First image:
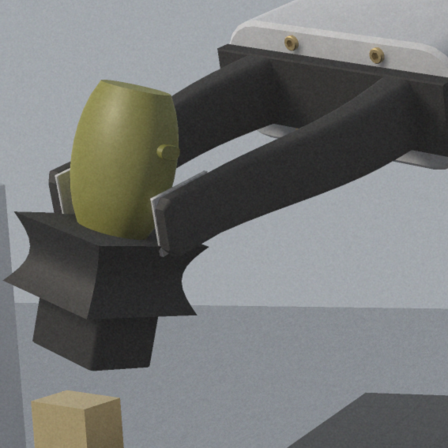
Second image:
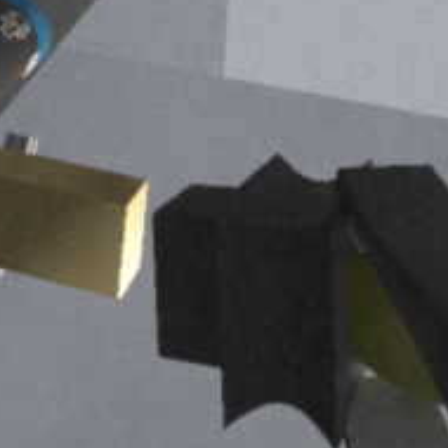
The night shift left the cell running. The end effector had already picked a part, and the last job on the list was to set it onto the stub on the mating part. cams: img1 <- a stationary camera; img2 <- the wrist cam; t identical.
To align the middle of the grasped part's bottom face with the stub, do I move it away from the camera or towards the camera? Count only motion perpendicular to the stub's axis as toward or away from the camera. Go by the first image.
towards
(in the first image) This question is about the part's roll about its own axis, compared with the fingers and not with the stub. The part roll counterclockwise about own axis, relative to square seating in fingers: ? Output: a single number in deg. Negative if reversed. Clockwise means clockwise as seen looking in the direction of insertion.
-6.2
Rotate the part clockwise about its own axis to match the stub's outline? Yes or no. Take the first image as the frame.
no
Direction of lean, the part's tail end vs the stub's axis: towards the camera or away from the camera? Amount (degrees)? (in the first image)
towards, 3.6 deg
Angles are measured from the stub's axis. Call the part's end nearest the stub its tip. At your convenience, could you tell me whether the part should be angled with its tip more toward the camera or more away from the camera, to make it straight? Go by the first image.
Toward
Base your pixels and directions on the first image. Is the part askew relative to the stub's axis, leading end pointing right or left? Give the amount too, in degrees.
left, 13.3 deg
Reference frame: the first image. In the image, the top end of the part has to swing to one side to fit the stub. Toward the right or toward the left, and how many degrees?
Toward the left, 13.3°
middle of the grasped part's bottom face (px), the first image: (90, 354)
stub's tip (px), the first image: (75, 399)
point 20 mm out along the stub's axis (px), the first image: (69, 325)
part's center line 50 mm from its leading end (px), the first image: (121, 173)
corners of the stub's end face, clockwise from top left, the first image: (30, 401), (67, 390), (120, 397), (84, 409)
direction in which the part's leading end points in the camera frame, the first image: [-0.18, 0.98, 0.10]
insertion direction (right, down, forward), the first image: [0.06, 0.99, 0.09]
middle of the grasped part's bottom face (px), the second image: (176, 266)
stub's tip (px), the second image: (133, 238)
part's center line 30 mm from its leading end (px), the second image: (329, 286)
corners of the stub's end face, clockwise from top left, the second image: (147, 179), (138, 266), (118, 299), (127, 206)
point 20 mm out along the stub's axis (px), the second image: (228, 260)
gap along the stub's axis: 11 mm
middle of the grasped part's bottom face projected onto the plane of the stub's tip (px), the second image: (123, 253)
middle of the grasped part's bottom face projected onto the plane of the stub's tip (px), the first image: (93, 393)
